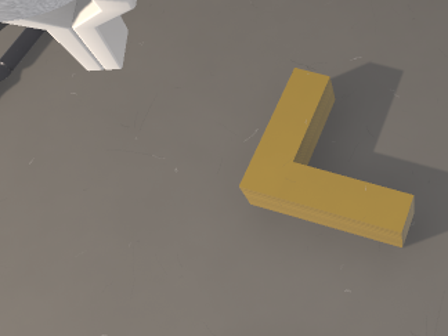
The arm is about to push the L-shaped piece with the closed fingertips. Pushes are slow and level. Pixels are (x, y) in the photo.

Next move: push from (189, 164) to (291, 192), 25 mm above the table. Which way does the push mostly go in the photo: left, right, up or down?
right

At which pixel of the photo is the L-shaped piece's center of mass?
(316, 169)

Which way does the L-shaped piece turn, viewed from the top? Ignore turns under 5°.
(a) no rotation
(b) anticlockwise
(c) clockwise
b
